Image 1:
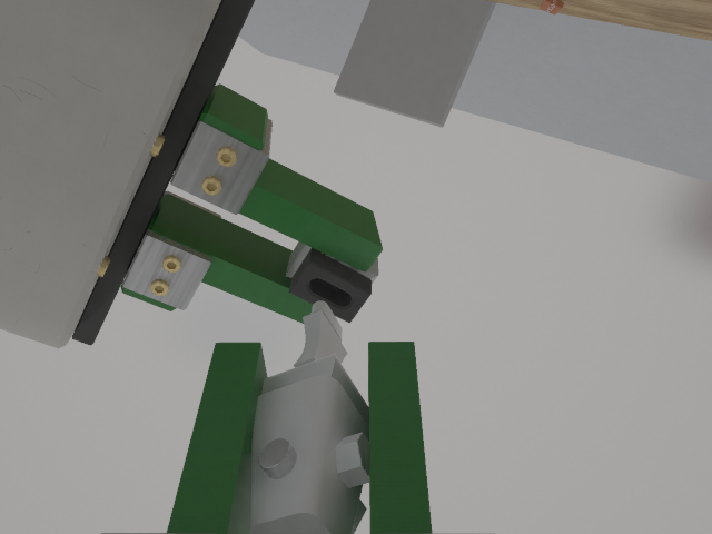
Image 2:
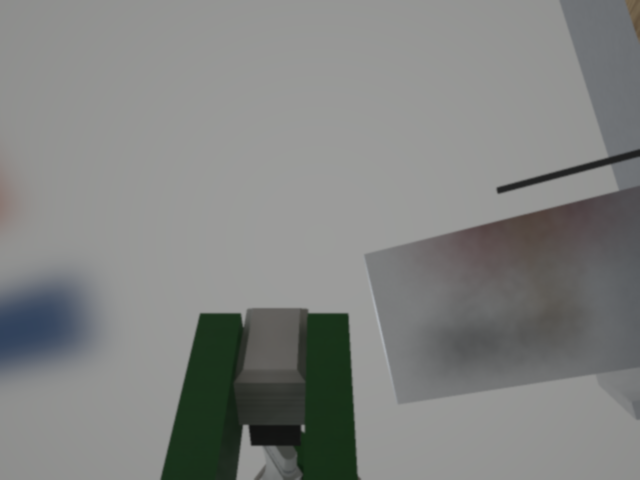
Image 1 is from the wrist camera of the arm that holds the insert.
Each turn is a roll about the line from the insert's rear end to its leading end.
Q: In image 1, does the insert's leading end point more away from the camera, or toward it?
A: Away
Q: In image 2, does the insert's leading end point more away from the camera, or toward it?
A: Toward
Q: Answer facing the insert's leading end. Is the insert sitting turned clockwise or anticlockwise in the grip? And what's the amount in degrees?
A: Clockwise, 24.9°
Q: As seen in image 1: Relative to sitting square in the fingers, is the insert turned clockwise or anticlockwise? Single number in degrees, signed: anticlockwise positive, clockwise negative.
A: +24.9
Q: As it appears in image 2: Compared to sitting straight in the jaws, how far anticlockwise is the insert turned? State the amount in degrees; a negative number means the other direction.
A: -24.9
